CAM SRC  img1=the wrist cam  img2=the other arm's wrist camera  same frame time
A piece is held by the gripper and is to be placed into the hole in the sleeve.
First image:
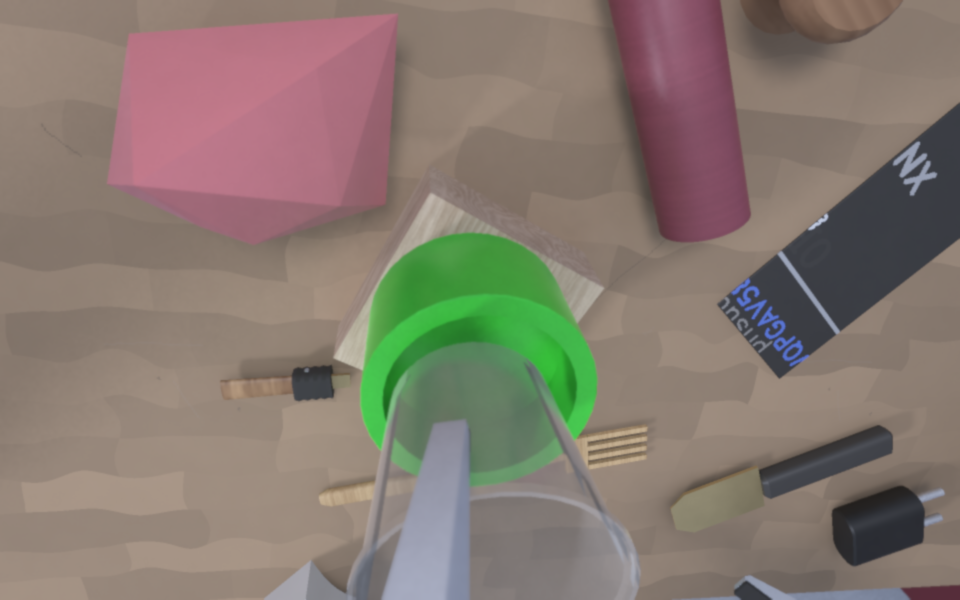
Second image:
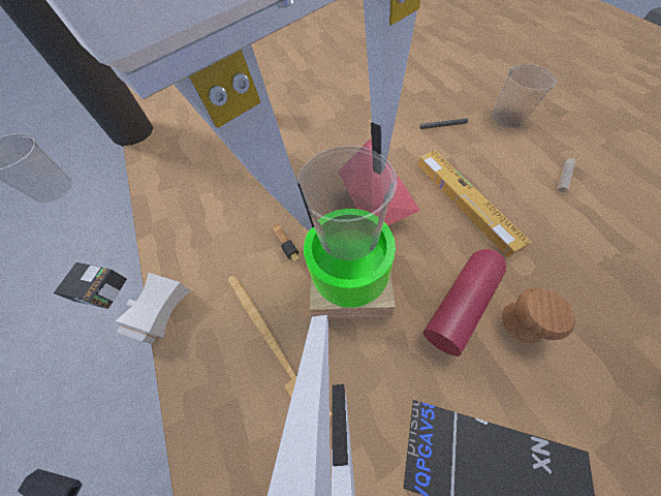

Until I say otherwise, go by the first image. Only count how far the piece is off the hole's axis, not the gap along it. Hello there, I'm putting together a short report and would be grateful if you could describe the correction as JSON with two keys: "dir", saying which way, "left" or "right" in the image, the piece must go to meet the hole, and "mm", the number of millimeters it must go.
{"dir": "right", "mm": 3}

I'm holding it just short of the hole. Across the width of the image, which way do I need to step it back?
To the right.

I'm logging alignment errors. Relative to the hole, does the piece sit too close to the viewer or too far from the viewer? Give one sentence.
It sits too close to the viewer.

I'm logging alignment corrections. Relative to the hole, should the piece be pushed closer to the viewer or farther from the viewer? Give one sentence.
It should be pushed farther from the viewer.
